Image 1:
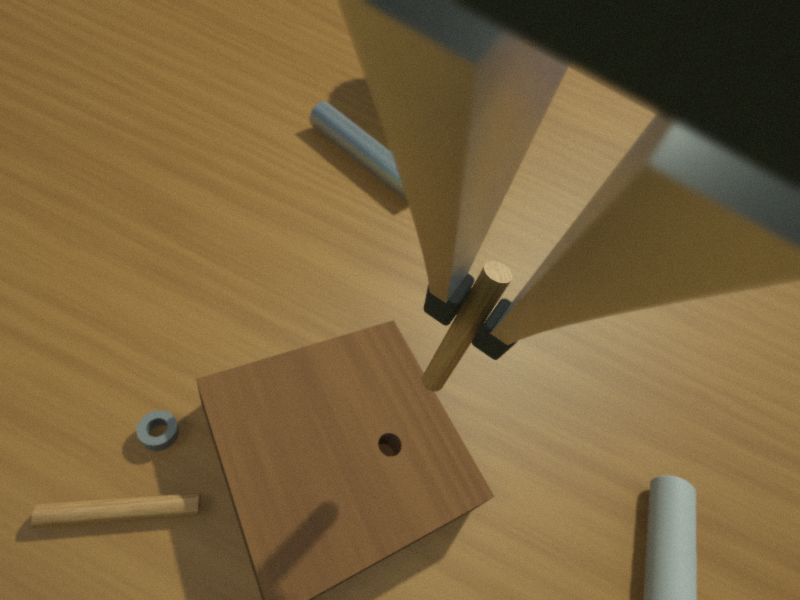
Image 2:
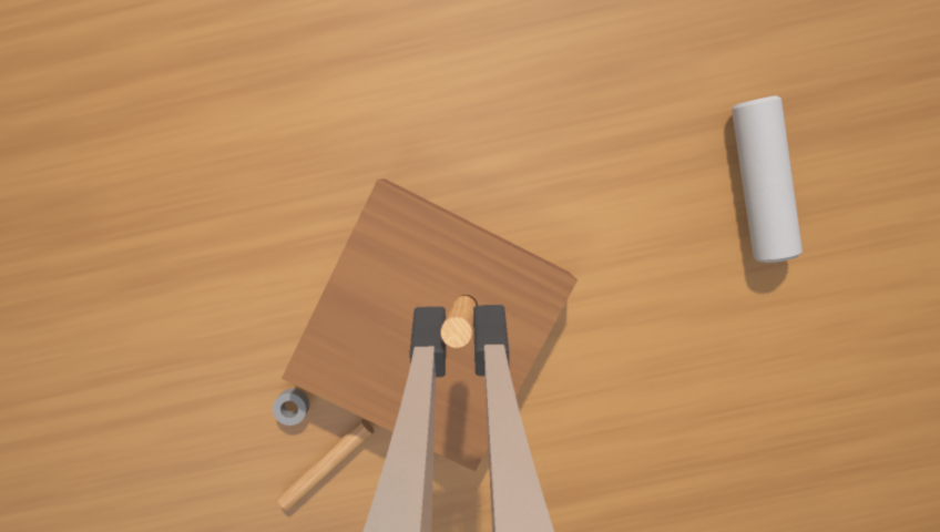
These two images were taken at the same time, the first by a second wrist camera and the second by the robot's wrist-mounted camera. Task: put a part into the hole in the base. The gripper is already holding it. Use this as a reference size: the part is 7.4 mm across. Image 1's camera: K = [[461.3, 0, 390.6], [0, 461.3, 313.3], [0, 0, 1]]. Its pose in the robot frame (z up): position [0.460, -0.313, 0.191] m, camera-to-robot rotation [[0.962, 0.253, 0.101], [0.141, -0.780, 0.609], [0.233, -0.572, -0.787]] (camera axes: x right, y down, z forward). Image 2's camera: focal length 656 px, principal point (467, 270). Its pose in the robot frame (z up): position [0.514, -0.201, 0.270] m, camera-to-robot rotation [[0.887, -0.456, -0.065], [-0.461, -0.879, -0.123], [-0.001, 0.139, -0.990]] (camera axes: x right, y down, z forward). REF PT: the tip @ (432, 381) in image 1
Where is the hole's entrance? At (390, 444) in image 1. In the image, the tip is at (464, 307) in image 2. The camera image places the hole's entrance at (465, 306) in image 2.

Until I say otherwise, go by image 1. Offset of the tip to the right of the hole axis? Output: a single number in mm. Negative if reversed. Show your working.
Tip at (432, 381), hole at (390, 444)
Gap along the axis ≈ 41.1 mm
Pushed straight in, it lands at (400, 429)
Its miss has a component of 10.9 px to the right
Scale that way ≈ 2.51 px/mm
Offset = 10.9 / 2.51 = 4.3 mm
Answer: 4.3

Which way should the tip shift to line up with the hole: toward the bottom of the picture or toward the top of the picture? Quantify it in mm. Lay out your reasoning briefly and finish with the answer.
Tip at (432, 381), hole at (390, 444)
Gap along the axis ≈ 41.1 mm
Pushed straight in, it lands at (400, 429)
Its miss has a component of 16.3 px toward the top of the picture
Scale that way ≈ 2.49 px/mm
Offset = 16.3 / 2.49 = 6.5 mm
Answer: Down, 6.5 mm

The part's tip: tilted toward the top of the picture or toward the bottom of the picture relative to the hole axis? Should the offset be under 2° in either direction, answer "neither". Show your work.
Tip at (432, 381)
50 mm back along its center line: (497, 273)
If it were straight, that would be at (496, 285)
The difference has a component of 13.1 px toward the top of the picture
At about 3.24 px/mm, that's 13.1 / 3.24 = 4.0 mm
Its tail end leans asin(4.0 / 50) = 5° that way, so its tip points toward the bottom of the picture
Answer: Down

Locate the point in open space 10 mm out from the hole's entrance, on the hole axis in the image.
(396, 435)

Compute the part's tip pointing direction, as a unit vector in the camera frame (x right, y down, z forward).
[-0.25, 0.63, 0.73]

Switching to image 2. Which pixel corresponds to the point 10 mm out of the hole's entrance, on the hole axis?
(465, 311)

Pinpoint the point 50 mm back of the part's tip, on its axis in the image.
(456, 332)

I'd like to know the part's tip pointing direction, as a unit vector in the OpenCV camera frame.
[0.03, -0.06, 1.00]

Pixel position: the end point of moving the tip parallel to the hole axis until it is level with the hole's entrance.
(465, 286)

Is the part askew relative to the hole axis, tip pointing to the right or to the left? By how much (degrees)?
Right, 2°

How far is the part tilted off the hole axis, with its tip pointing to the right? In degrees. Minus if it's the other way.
2
